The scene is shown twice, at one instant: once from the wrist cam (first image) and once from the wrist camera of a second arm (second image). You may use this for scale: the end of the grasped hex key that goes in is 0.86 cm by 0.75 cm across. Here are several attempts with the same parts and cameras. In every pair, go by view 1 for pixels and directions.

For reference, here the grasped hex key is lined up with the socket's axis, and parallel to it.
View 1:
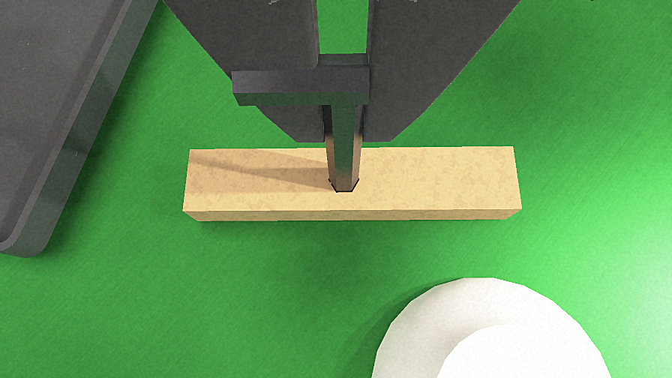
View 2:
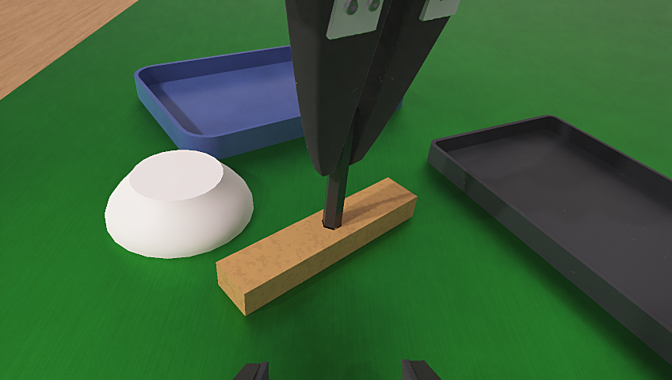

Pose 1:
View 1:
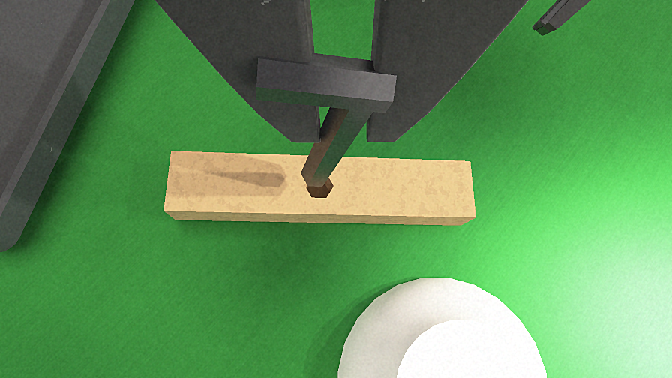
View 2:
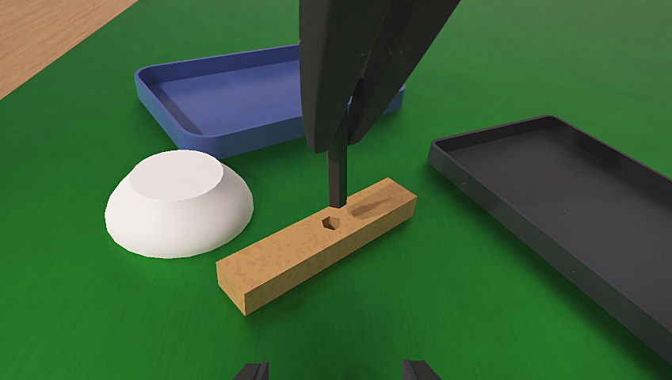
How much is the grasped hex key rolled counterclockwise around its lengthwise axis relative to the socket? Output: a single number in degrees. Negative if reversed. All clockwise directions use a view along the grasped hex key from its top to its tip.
0
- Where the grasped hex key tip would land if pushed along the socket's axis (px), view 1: (313, 185)

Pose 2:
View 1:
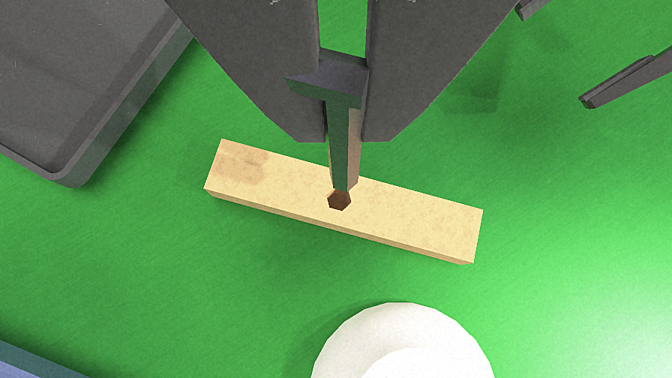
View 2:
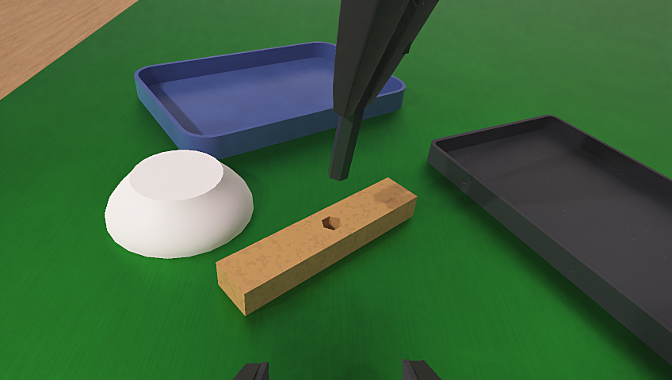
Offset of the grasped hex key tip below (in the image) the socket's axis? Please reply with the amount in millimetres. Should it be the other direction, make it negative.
0
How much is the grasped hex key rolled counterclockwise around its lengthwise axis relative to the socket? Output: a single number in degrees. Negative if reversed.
-2
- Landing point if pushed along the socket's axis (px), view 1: (339, 198)
